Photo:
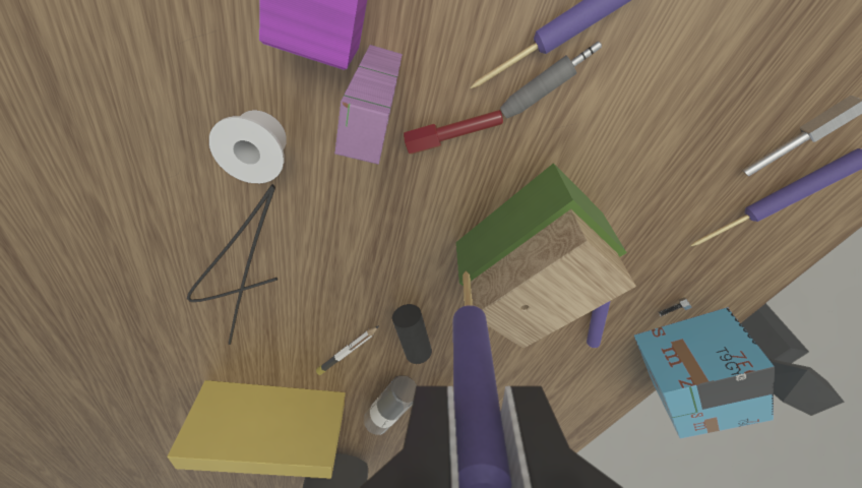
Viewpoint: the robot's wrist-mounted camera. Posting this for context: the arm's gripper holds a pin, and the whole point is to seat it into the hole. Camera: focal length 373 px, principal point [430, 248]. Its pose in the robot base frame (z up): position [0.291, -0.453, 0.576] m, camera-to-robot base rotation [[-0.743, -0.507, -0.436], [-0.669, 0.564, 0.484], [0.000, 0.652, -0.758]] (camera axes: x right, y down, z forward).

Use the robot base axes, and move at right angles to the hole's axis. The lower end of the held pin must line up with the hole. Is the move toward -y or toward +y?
+y
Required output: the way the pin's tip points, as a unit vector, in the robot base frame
[-0.26, 0.20, -0.94]
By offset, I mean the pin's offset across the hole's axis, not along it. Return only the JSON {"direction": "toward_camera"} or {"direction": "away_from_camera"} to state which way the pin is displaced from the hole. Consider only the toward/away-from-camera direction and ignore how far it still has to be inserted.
{"direction": "toward_camera"}
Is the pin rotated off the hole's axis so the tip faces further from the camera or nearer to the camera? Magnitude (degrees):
further, 19.2°
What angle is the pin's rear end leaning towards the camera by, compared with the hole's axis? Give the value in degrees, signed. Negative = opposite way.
19.2
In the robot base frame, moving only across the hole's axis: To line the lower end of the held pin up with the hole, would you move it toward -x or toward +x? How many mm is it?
-x, 56.3 mm
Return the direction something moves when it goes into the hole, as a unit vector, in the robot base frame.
[0.00, 0.00, -1.00]
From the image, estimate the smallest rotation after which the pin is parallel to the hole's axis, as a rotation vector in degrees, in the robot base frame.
[-12, -15, 0]
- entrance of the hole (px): [525, 308]
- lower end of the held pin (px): [465, 271]
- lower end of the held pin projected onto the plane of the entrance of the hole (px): [462, 242]
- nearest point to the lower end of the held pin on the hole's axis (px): [532, 337]
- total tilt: 19.2°
